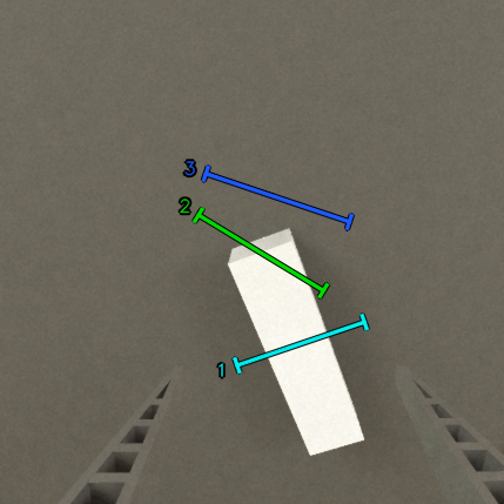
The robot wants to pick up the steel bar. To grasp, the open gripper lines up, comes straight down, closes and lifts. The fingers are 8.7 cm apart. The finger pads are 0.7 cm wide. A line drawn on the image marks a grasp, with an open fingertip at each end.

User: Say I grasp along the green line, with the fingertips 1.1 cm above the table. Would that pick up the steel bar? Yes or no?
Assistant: No
